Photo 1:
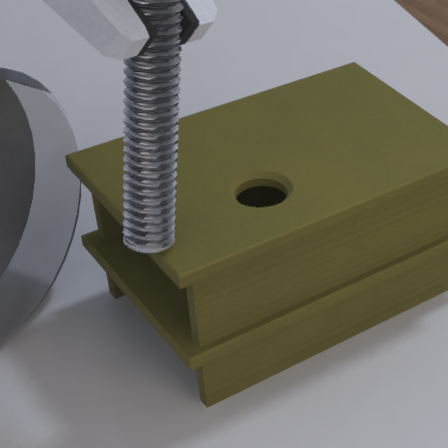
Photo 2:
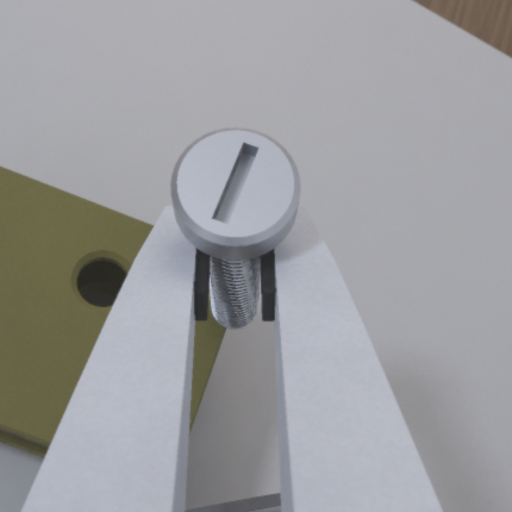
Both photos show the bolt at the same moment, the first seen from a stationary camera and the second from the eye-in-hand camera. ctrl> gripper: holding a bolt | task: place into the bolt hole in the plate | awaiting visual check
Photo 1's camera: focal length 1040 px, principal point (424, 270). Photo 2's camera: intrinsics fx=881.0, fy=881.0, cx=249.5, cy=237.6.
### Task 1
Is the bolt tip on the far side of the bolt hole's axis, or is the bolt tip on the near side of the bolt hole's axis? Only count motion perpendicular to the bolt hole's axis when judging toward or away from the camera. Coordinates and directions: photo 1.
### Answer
near side
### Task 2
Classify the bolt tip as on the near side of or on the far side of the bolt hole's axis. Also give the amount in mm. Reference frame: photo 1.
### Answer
near side, 16.1 mm
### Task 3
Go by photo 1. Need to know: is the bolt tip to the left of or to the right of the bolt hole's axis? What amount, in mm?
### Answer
left, 23.0 mm
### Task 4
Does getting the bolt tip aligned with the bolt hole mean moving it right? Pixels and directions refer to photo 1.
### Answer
yes
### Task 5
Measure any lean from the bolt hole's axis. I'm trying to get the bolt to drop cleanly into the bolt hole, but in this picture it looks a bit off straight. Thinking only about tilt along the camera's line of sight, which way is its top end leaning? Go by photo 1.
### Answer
Away from the camera
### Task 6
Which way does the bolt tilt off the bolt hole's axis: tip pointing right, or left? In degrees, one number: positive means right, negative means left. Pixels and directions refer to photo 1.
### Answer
-8
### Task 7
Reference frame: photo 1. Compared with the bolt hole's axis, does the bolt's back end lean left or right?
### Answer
right
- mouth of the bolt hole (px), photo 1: (260, 188)
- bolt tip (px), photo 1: (148, 241)
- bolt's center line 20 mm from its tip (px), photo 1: (150, 146)
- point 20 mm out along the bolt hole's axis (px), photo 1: (255, 105)
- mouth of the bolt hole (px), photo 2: (103, 280)
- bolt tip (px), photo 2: (234, 307)
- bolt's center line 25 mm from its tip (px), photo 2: (235, 269)
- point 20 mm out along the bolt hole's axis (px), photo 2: (109, 247)
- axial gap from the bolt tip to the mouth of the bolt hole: 1.0 mm
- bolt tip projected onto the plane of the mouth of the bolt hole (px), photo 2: (233, 309)
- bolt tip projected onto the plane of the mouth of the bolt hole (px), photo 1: (149, 245)
